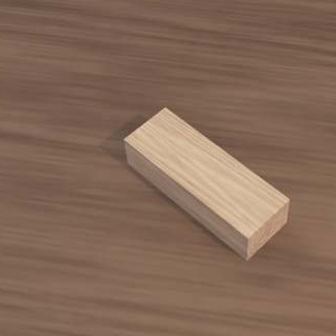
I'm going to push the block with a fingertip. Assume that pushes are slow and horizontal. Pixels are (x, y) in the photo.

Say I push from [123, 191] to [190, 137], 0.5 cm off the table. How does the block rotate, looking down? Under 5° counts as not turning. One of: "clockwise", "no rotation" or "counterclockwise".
clockwise
